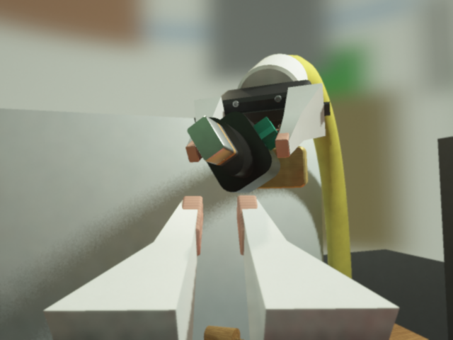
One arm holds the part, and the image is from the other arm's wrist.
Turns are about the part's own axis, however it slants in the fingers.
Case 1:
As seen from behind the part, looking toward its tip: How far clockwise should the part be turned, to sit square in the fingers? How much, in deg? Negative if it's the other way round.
-32
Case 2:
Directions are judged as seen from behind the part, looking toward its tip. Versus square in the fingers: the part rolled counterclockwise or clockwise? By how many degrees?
32° clockwise
